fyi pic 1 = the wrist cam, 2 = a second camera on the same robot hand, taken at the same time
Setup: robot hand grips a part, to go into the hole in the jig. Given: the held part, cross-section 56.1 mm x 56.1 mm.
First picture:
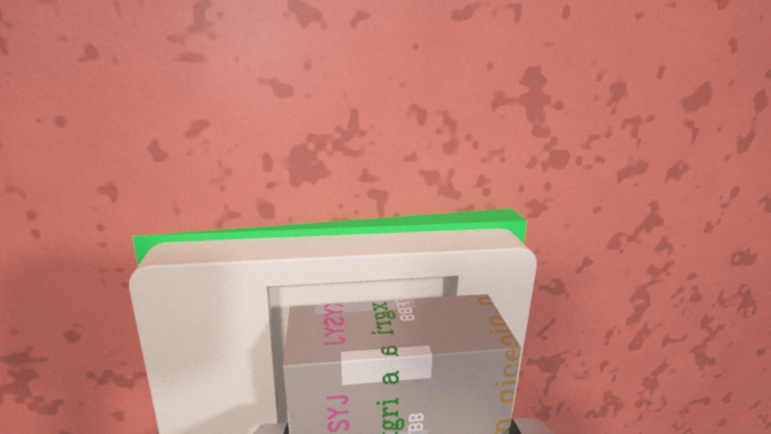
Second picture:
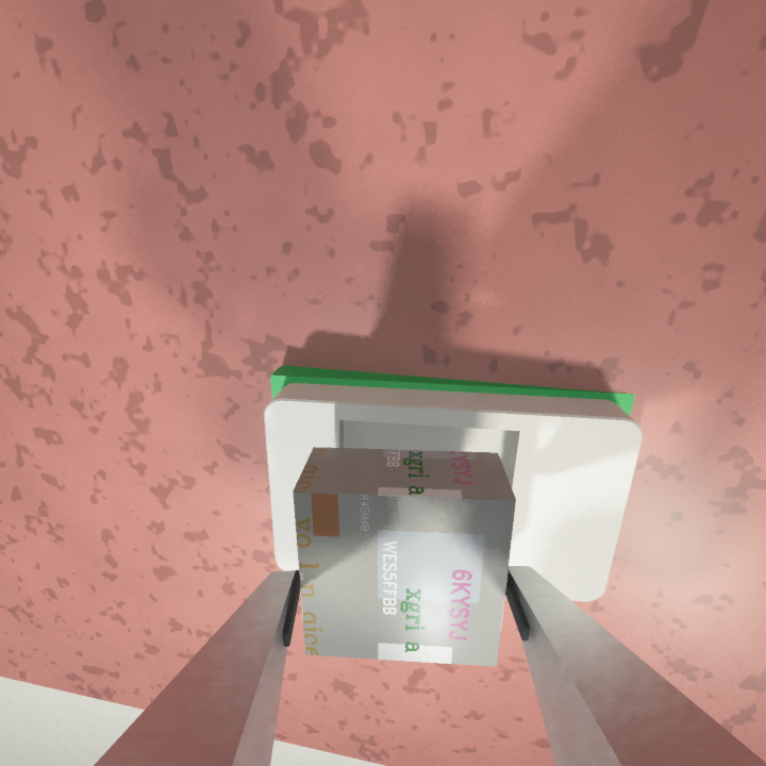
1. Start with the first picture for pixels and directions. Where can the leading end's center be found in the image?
[389, 378]

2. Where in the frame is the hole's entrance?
[364, 359]

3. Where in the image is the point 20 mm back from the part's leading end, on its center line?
[400, 430]

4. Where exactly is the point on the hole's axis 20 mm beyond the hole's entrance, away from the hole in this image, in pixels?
[372, 404]

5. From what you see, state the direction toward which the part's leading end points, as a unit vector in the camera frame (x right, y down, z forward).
[-0.11, -0.38, 0.92]

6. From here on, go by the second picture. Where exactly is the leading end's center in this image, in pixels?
[403, 526]

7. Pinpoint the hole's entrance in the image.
[423, 502]

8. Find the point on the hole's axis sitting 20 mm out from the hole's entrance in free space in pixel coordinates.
[422, 540]

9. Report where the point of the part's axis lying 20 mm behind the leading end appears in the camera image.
[401, 571]

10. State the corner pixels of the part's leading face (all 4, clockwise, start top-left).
[313, 446], [497, 452], [483, 598], [321, 590]

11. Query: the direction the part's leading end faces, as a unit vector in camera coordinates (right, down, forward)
[0.07, -0.32, 0.95]

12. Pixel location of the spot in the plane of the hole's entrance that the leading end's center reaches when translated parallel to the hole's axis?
[405, 505]

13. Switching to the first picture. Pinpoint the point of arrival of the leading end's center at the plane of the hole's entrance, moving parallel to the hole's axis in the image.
[383, 353]

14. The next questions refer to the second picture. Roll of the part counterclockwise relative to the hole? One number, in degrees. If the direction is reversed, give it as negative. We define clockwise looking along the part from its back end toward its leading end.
1

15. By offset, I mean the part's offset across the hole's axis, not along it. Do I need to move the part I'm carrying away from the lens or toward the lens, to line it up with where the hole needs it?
I need to move it toward the lens.

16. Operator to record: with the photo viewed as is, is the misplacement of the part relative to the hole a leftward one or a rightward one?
Leftward

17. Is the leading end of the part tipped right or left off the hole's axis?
Left

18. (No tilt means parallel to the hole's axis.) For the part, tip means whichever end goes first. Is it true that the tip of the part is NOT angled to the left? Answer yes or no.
no

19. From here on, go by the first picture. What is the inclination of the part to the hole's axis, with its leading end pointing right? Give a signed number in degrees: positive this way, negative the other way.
2

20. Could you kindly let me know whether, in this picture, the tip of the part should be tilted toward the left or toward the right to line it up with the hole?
The tip should be tilted toward the left.
